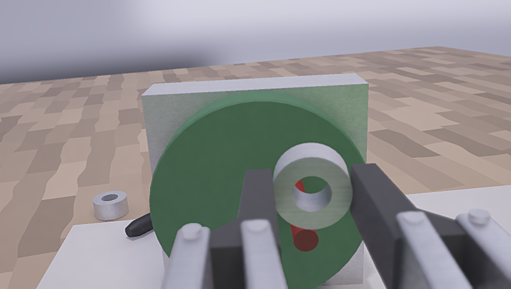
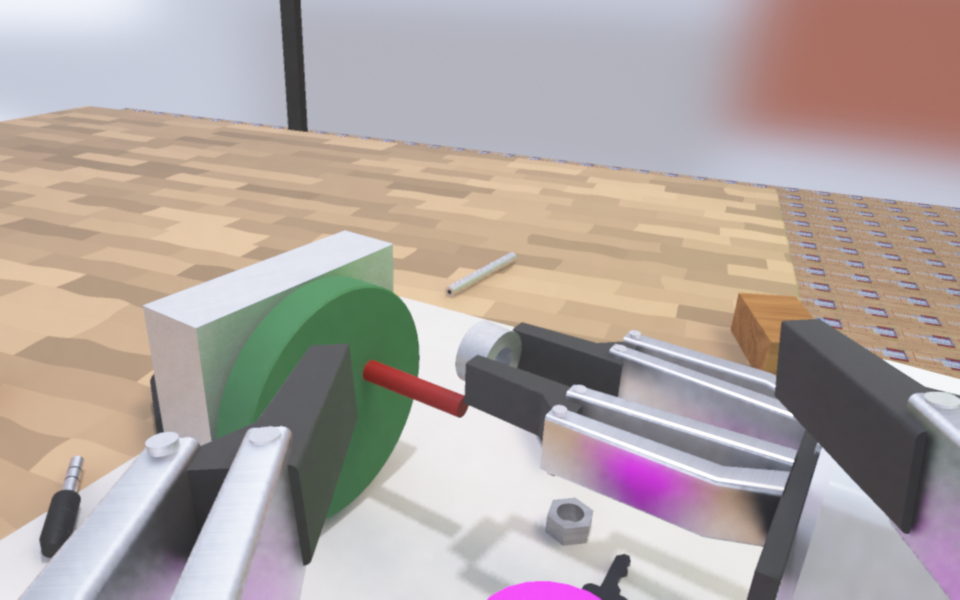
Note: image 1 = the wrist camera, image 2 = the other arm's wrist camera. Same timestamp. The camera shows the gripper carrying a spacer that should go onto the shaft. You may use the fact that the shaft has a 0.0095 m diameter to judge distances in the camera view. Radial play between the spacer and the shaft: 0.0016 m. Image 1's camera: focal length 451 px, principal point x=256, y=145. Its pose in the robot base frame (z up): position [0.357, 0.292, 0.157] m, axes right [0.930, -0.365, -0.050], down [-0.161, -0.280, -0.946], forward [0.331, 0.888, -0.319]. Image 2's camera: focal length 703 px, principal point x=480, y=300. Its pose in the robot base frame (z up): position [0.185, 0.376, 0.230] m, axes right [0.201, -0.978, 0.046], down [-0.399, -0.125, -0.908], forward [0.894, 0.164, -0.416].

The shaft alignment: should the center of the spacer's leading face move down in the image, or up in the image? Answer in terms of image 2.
Down
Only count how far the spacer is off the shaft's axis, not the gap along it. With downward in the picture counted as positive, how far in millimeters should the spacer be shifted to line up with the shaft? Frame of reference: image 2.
+23 mm
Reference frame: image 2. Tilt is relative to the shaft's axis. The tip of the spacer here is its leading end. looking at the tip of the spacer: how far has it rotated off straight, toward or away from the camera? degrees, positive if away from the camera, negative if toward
+4.0°
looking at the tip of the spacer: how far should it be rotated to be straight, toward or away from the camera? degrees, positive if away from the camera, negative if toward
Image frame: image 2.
-4.0°
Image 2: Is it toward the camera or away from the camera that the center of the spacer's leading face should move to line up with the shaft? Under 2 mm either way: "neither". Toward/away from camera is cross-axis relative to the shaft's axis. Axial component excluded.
Away
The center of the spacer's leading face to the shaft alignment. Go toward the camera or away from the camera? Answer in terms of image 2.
Away
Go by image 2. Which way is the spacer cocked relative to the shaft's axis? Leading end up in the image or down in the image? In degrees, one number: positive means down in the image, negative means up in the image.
-4.2
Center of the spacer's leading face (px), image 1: x=310, y=177
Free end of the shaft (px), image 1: x=306, y=240
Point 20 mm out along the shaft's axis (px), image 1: x=313, y=272
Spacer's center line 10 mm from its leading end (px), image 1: x=311, y=189
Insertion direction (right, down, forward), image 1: [-0.02, -0.32, 0.95]
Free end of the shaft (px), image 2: x=463, y=407
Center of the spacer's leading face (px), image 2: x=475, y=350
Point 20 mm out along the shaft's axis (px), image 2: x=505, y=423
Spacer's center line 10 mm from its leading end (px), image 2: x=495, y=359
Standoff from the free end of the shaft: 4 mm
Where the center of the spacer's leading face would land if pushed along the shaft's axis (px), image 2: x=467, y=348
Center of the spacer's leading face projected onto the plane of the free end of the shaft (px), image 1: x=309, y=173
